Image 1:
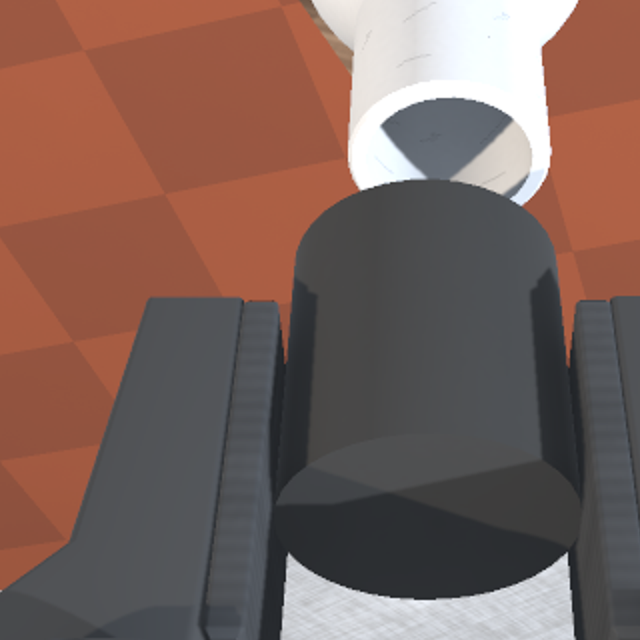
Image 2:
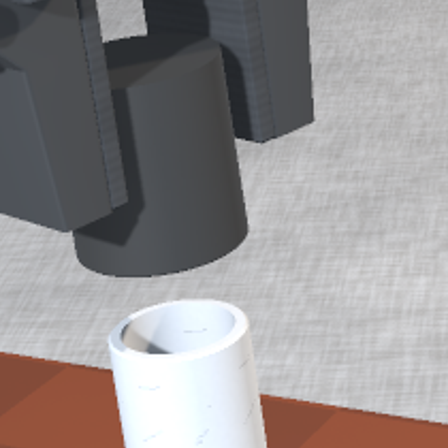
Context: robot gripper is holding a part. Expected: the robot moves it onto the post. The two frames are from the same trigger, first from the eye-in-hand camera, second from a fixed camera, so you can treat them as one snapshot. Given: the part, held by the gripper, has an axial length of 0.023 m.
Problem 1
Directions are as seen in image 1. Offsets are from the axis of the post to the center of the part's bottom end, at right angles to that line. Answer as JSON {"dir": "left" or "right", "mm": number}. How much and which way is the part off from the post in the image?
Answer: {"dir": "left", "mm": 2.1}
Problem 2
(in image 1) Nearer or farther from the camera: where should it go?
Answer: nearer
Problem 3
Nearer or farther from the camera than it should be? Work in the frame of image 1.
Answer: farther
